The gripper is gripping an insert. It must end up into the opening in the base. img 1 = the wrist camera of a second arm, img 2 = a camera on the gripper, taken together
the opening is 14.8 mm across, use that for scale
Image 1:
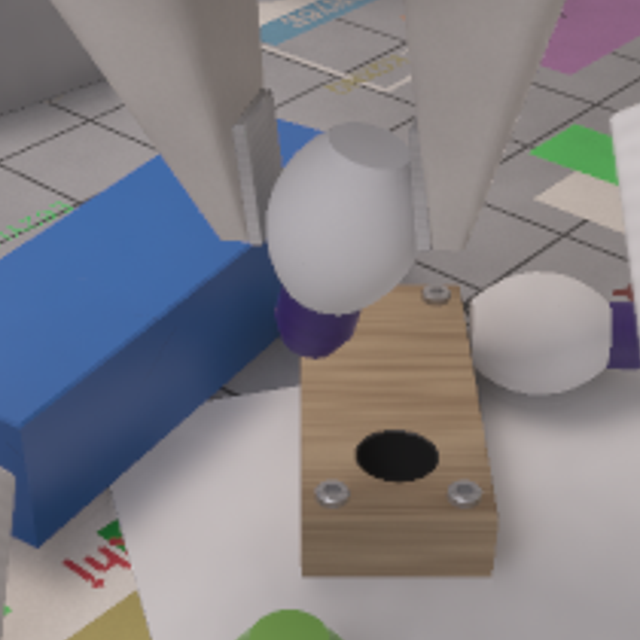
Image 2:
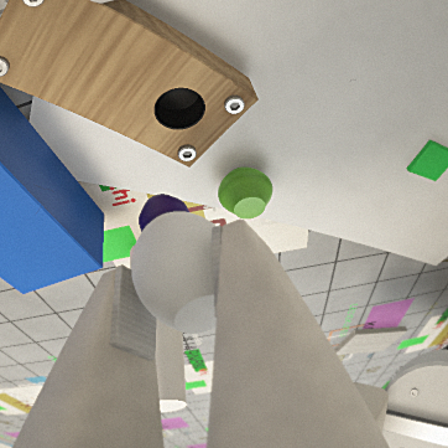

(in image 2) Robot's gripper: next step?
Swing the insert's rear end 12 degrees left and 8 degrees away from the camera, pivoting on its leading end. Move the insert 8.9 mm right and 13.9 mm toward the camera. Then guide it straight in.
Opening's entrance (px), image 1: [396, 455]
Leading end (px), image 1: [308, 341]
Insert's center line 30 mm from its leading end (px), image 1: [354, 193]
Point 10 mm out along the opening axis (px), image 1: [399, 411]
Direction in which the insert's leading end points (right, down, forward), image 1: [-0.22, 0.72, 0.66]
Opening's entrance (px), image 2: [179, 109]
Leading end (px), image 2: [159, 207]
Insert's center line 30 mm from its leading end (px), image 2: [191, 285]
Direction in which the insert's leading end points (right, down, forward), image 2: [-0.28, -0.74, 0.61]
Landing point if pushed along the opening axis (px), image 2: [155, 147]
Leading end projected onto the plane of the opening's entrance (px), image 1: [307, 463]
